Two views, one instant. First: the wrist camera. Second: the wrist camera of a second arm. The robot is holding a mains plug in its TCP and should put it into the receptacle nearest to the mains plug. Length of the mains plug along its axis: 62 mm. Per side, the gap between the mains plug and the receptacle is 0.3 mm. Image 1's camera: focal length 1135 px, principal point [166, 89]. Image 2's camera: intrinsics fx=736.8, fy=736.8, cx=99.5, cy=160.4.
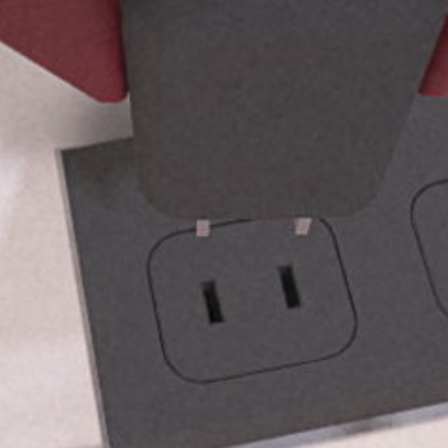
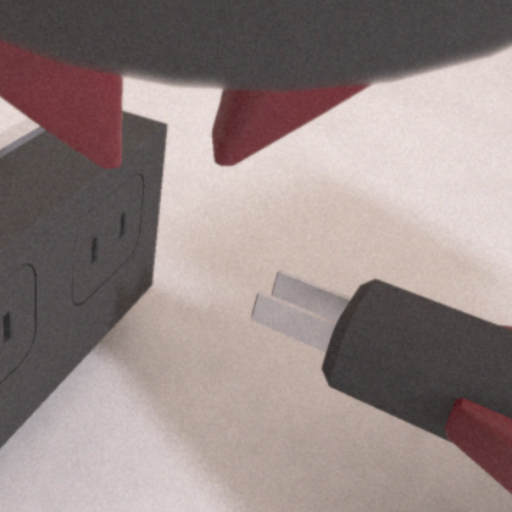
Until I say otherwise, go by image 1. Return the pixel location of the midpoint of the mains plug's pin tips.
[250, 213]
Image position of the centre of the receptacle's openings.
[250, 293]
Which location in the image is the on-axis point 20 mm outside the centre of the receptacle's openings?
[256, 253]
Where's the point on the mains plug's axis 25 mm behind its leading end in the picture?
[261, 130]
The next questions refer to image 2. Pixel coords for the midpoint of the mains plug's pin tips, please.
[265, 293]
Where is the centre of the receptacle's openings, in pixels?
[109, 237]
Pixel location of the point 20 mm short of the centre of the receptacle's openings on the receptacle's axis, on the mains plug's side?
[186, 268]
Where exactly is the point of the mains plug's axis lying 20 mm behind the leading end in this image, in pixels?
[359, 332]
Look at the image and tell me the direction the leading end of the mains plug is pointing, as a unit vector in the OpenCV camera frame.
[-0.84, -0.31, 0.45]
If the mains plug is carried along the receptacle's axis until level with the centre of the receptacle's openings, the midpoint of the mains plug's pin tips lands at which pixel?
[113, 234]
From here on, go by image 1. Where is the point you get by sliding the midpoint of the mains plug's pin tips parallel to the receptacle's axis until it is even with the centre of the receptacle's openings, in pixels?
[240, 295]
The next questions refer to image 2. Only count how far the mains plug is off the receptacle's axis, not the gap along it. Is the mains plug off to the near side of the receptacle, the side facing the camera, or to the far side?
far
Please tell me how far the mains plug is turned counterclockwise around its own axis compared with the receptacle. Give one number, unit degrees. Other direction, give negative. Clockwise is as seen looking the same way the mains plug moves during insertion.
-10
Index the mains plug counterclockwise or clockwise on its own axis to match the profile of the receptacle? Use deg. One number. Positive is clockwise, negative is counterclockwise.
-10
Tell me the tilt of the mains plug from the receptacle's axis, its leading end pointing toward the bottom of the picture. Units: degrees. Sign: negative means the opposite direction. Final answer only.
-1
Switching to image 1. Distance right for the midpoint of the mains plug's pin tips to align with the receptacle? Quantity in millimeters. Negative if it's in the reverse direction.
1.6
